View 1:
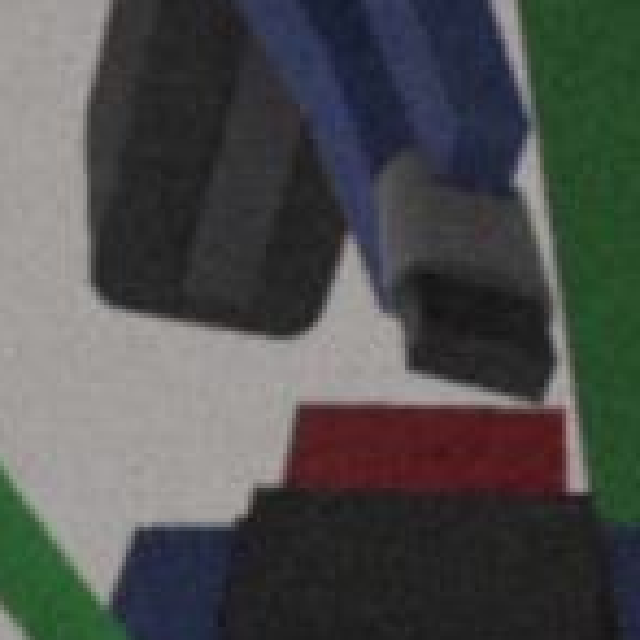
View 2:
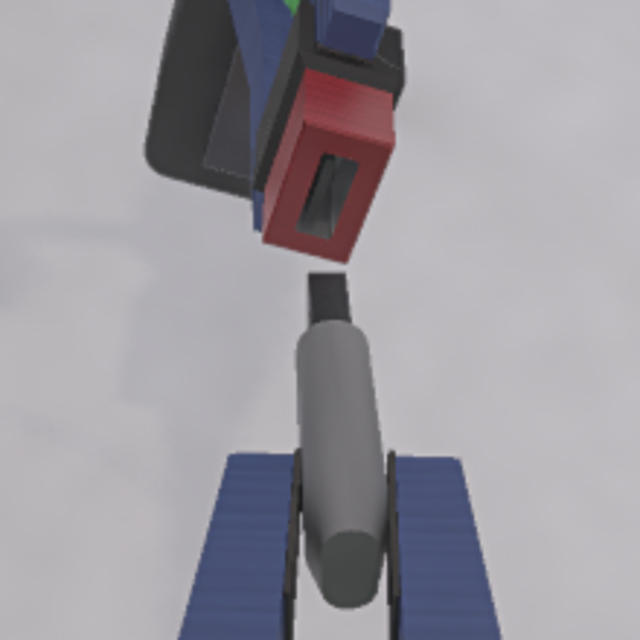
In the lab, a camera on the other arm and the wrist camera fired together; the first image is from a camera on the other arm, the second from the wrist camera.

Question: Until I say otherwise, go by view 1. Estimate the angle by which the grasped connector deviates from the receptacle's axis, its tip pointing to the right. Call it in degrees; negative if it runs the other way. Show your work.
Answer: Tip at (482, 366)
30 mm back along its center line: (456, 226)
If it were straight, that would be at (486, 219)
The difference has a component of 30.4 px to the left
At about 10.45 px/mm, that's 30.4 / 10.45 = 2.9 mm
Its back end leans asin(2.9 / 30) = 6° that way, so its tip points to the right
Final answer: 6
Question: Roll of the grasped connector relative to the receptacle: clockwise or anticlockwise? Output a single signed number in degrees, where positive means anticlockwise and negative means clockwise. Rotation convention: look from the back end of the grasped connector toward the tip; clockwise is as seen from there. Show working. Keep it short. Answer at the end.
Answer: Across its tip, its midline runs from (413, 348) to (551, 383)
Matched to the receptacle, that would run from (409, 368) to (555, 364)
So it's rolled about 17° anticlockwise
Final answer: 17
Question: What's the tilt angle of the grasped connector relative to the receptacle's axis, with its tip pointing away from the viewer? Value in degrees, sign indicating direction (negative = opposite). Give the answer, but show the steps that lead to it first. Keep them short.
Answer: Tip at (482, 366)
30 mm back along its center line: (456, 226)
If it were straight, that would be at (486, 219)
The difference has a component of 8.1 px away from the viewer
At about 9.66 px/mm, that's 8.1 / 9.66 = 0.8 mm
Its back end leans asin(0.8 / 30) = 2° that way, so its tip points toward the viewer
Final answer: -2
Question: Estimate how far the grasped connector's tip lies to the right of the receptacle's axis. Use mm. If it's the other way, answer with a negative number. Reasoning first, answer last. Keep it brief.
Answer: Tip at (482, 366), receptacle at (430, 472)
Gap along the axis ≈ 19.0 mm
Pushed straight in, it lands at (479, 486)
Its miss has a component of 49.2 px to the right
Scale that way ≈ 13.54 px/mm
Offset = 49.2 / 13.54 = 3.6 mm
Final answer: 3.6
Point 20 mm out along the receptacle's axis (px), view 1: (439, 347)
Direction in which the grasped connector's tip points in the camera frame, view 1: [0.06, 0.50, -0.87]
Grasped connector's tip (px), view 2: (326, 314)
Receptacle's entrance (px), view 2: (326, 197)
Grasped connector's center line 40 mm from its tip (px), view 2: (348, 551)
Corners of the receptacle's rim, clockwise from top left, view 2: (322, 151), (360, 162), (330, 240), (294, 230)
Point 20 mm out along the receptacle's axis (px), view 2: (326, 294)
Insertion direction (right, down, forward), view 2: [-0.02, -0.68, 0.73]
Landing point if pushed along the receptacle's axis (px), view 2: (326, 221)
